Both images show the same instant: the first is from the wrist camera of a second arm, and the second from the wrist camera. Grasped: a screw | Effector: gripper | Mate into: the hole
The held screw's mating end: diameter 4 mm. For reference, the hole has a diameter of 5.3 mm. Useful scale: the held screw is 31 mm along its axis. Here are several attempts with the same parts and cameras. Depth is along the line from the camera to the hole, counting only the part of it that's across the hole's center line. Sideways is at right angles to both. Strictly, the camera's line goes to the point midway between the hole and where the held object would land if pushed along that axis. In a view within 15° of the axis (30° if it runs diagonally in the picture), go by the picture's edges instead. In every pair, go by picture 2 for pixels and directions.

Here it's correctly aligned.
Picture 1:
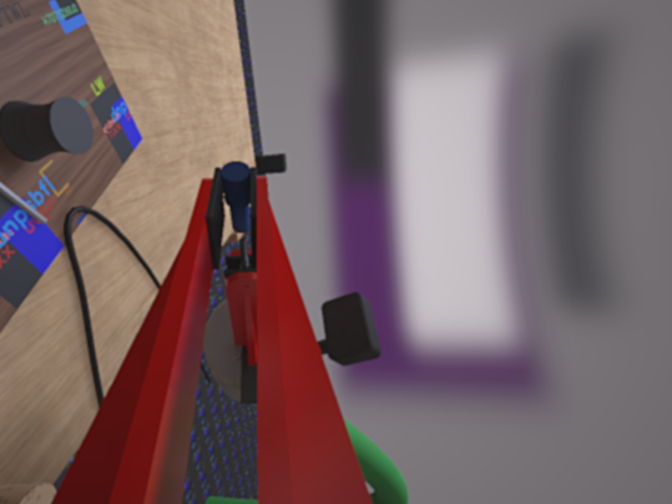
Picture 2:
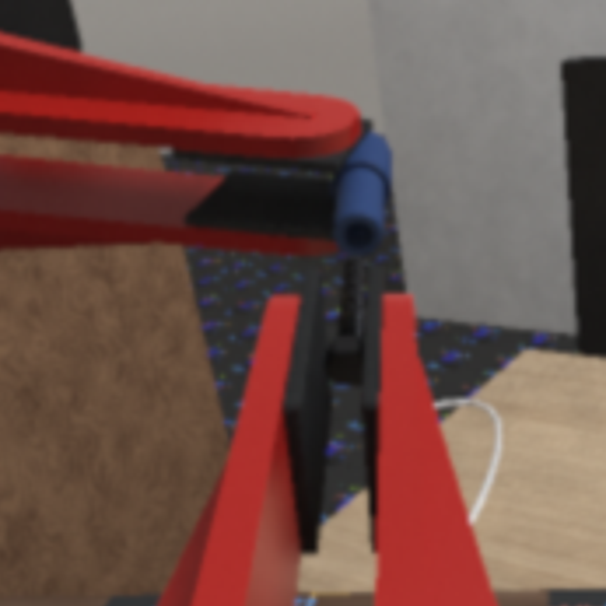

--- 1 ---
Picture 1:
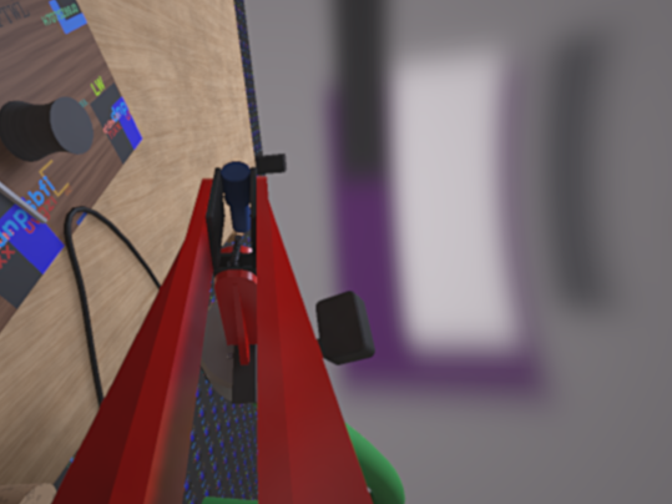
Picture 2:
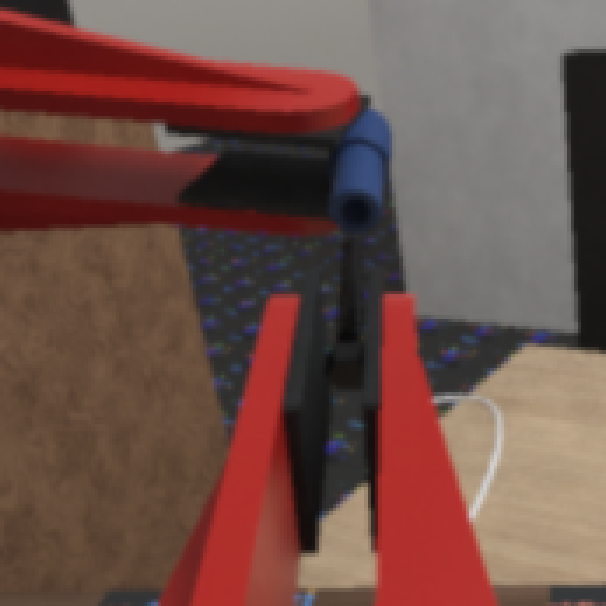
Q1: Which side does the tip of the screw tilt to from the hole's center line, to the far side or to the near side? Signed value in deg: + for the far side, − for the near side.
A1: -10
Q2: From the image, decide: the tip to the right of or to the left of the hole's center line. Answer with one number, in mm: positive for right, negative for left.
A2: 0
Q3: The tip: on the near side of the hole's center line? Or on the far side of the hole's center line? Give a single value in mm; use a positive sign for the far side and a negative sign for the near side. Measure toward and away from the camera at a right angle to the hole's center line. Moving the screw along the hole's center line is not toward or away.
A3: 2
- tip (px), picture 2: [354, 245]

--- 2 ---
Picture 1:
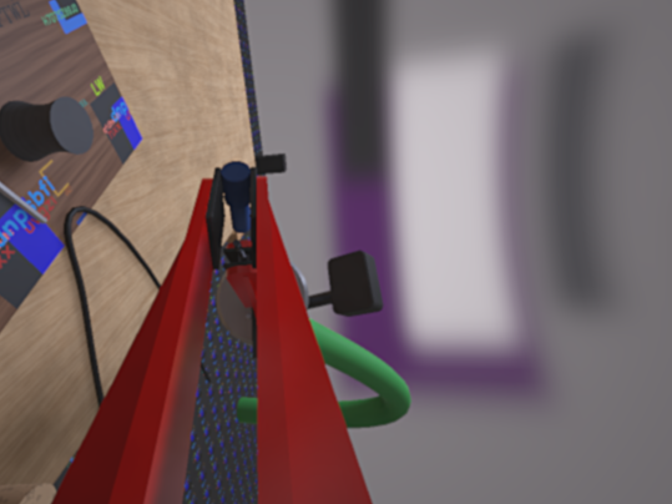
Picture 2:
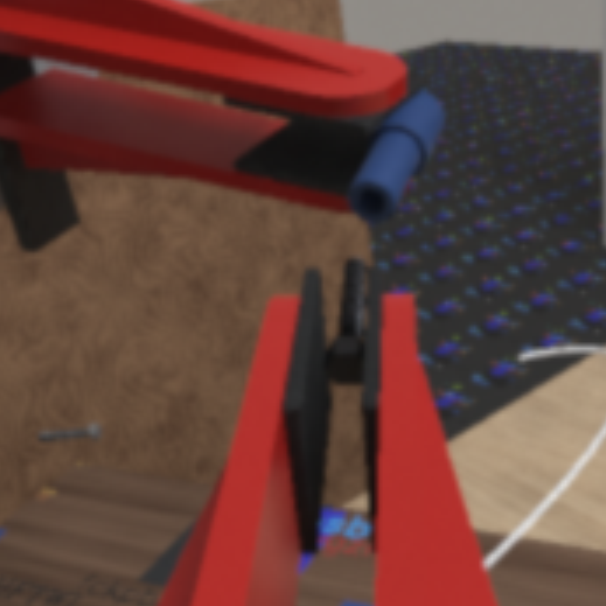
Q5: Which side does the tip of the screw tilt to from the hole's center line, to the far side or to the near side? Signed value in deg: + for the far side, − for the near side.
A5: 11
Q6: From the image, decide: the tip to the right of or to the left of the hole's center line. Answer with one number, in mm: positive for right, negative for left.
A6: 3
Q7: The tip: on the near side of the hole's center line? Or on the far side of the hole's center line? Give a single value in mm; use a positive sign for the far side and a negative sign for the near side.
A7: 3
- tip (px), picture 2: [355, 266]
